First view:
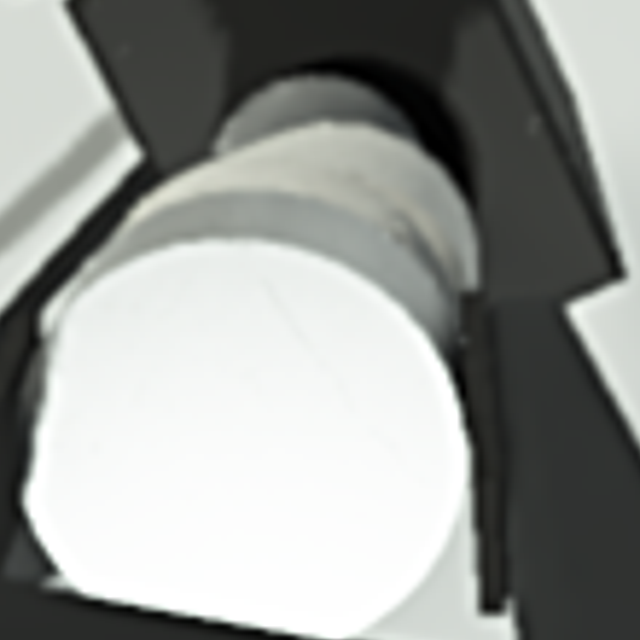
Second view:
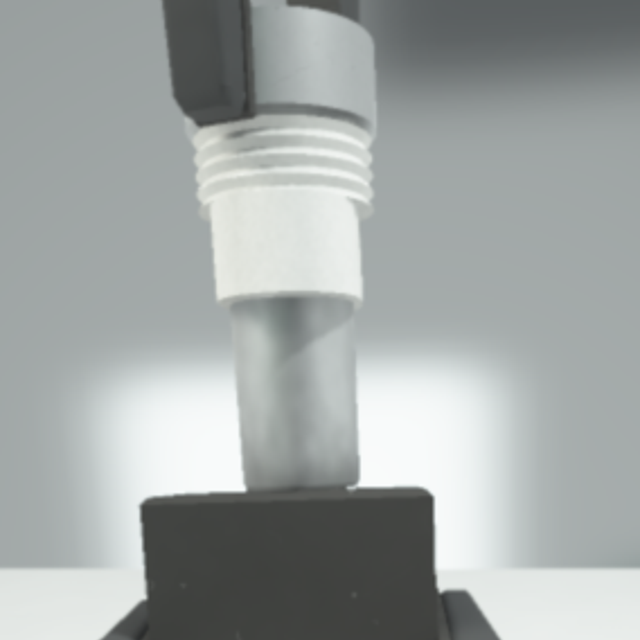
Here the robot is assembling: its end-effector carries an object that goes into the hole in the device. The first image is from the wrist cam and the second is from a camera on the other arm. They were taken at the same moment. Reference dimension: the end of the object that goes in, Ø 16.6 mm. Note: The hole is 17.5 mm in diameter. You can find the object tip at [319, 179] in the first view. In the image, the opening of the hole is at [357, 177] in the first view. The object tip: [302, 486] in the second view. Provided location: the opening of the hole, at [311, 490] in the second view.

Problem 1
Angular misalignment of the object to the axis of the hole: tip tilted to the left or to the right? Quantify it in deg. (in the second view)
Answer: 1° right

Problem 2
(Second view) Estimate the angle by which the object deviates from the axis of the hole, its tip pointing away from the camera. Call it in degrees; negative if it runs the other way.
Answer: 3

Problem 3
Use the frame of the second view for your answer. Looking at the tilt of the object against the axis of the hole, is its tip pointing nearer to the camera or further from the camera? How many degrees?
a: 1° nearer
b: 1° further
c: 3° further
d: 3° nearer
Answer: c

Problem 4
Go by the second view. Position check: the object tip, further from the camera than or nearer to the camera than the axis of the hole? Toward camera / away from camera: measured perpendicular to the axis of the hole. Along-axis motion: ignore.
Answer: Nearer

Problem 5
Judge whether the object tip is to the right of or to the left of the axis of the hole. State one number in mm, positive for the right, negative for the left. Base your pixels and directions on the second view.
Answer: -1

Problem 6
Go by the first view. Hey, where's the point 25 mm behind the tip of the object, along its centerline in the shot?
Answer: [290, 281]

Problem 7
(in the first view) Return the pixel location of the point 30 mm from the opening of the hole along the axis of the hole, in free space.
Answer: [348, 295]

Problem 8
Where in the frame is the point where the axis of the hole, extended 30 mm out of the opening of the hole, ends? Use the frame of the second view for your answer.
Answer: [301, 270]

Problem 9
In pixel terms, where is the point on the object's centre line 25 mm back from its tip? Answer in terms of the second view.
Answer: [291, 299]

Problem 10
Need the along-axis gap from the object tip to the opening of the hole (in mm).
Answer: 1

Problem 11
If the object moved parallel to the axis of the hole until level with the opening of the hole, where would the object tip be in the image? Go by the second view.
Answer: [302, 490]

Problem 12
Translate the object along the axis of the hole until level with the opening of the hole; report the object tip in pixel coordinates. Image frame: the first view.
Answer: [320, 178]

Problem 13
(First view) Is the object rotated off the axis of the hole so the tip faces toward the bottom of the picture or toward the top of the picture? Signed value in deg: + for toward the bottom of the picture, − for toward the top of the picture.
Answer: -1
